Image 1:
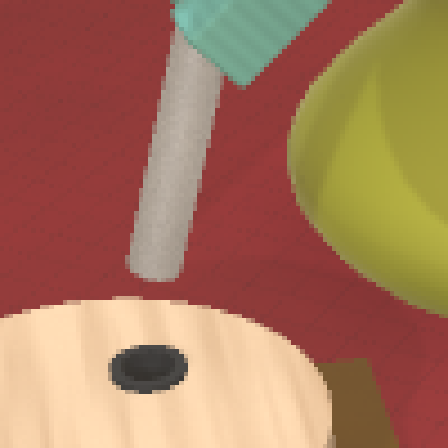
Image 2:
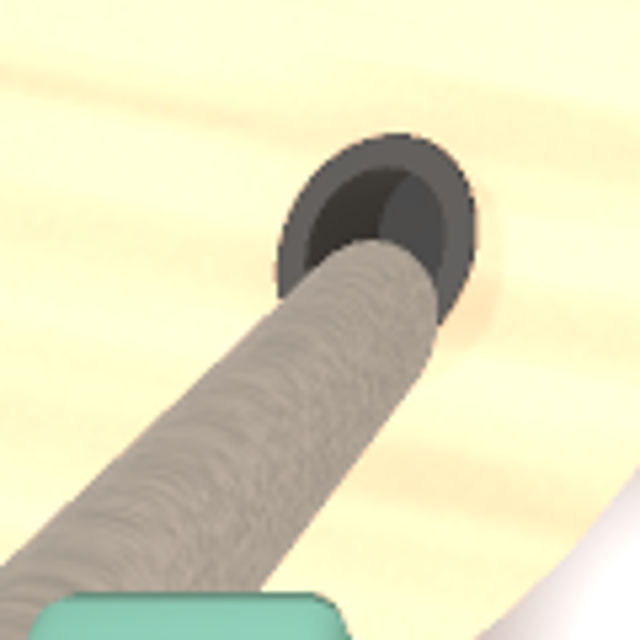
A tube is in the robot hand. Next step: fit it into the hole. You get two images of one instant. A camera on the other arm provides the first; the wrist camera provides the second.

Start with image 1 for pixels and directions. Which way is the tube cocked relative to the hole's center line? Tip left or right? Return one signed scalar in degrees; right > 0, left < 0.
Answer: -14
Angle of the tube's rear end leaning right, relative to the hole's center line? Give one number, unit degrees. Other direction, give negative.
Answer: 14
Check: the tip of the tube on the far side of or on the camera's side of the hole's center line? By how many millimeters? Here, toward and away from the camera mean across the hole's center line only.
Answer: 3.5 mm to the far side
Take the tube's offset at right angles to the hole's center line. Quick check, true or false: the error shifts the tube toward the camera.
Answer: False
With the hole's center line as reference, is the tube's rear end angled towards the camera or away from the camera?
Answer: Towards
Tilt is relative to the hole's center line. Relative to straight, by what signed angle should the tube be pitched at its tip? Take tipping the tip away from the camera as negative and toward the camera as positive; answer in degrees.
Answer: +2°
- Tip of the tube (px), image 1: (153, 266)
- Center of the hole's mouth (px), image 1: (148, 365)
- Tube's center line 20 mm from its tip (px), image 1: (177, 152)
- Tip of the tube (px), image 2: (364, 326)
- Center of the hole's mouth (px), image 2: (375, 247)
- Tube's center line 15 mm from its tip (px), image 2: (255, 448)
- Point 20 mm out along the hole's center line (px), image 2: (301, 270)
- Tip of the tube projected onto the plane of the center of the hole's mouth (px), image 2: (414, 301)
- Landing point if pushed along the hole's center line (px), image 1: (160, 352)
